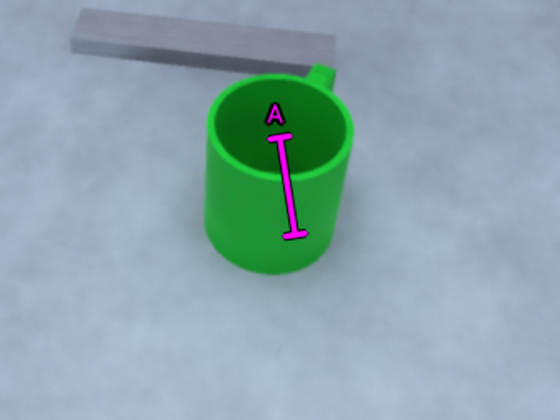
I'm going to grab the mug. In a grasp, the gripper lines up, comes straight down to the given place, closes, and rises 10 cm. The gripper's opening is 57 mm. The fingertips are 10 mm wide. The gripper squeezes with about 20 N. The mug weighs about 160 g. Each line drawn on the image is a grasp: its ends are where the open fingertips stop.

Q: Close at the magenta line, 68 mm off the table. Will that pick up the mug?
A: Yes
